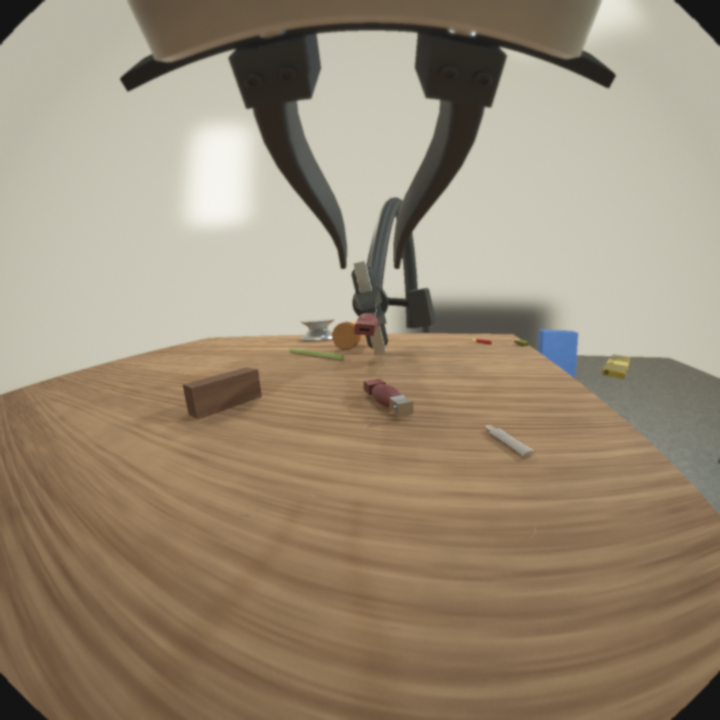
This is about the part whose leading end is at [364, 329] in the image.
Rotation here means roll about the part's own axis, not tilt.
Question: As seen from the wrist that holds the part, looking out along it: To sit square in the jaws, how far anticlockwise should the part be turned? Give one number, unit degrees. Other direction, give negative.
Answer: -17

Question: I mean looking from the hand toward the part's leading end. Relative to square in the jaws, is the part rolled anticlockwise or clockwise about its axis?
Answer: Anticlockwise

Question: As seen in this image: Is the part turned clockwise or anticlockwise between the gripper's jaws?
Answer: Clockwise
